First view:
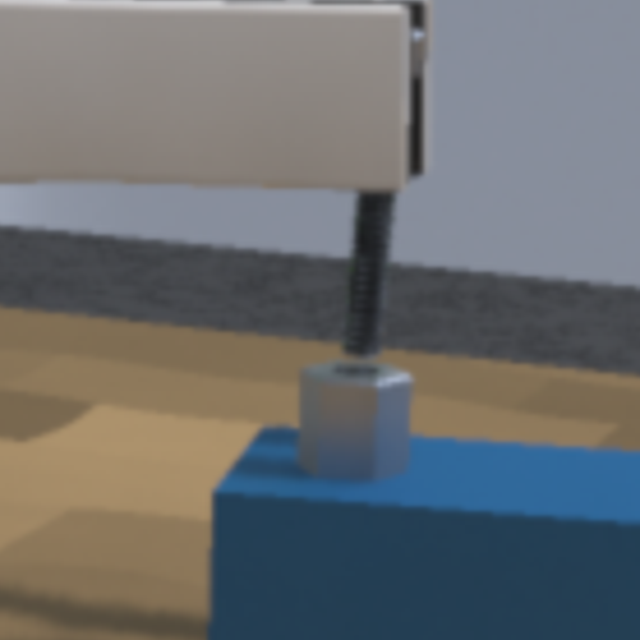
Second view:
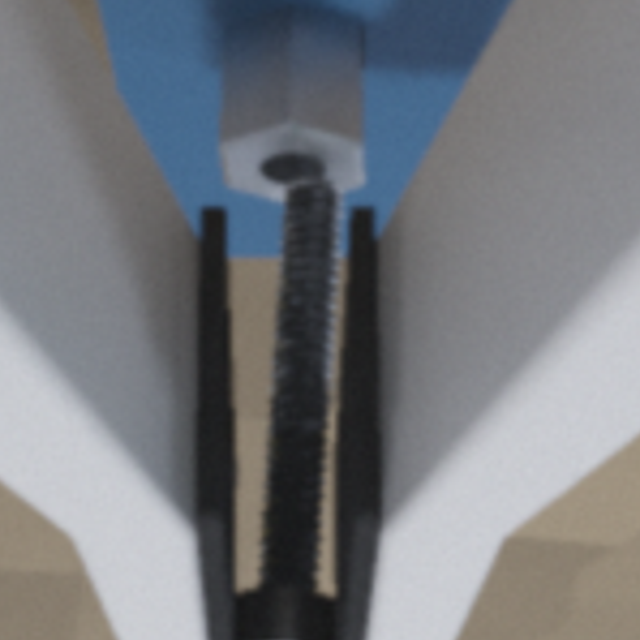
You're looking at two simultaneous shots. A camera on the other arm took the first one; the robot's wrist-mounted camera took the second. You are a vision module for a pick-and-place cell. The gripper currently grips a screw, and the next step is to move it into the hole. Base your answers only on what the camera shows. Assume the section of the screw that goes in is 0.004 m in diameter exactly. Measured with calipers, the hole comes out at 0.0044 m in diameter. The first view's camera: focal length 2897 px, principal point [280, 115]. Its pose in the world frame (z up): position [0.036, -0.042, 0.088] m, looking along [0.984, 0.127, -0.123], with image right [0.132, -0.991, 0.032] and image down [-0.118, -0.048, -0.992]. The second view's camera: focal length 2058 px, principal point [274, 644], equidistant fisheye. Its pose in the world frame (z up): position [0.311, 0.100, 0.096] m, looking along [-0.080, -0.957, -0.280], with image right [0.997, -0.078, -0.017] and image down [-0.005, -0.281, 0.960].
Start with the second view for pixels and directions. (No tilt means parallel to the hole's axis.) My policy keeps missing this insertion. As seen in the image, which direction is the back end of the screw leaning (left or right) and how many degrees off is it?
Left, 3 degrees

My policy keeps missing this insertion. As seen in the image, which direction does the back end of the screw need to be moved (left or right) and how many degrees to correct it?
Right, 3 degrees

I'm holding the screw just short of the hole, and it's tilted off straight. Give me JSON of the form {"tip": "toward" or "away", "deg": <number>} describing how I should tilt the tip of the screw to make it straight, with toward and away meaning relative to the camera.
{"tip": "away", "deg": 4}

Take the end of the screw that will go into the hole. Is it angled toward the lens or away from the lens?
Toward the lens
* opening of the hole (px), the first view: [356, 370]
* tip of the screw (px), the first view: [361, 353]
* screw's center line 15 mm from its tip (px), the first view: [375, 198]
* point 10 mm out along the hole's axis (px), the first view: [359, 265]
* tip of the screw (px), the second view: [314, 189]
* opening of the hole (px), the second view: [292, 169]
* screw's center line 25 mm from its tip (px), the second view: [289, 563]
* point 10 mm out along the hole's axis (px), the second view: [290, 308]
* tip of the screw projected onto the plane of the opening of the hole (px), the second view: [314, 171]
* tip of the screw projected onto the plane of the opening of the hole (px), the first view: [360, 367]

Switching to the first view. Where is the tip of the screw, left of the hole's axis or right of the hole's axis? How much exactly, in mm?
right, 0.4 mm

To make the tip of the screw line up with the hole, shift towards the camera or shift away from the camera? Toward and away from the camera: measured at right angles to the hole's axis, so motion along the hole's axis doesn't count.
towards
